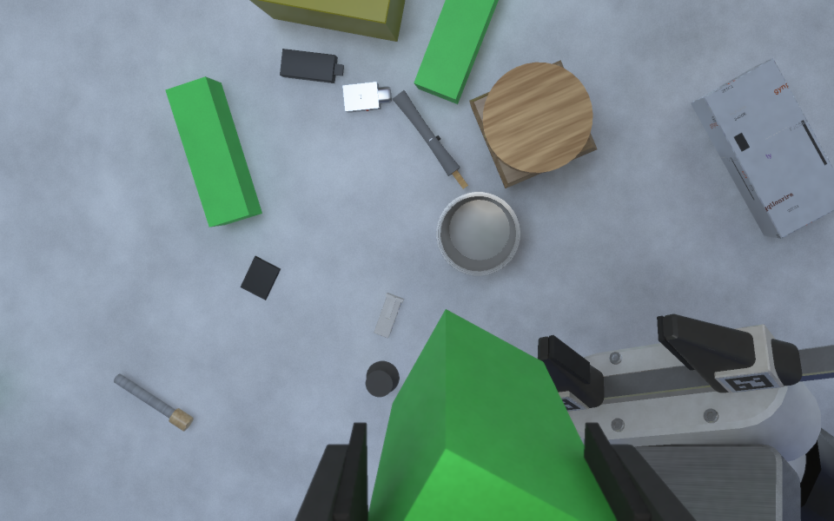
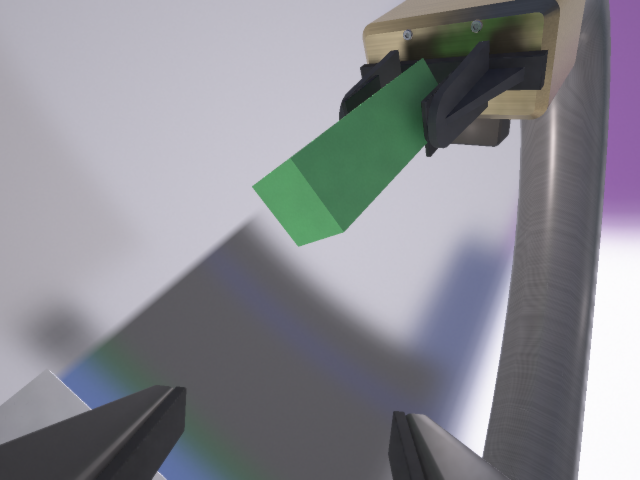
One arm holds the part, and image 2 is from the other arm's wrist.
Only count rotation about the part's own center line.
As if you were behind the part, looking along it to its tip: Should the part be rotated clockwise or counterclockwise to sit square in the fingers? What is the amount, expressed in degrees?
counterclockwise, 29 degrees
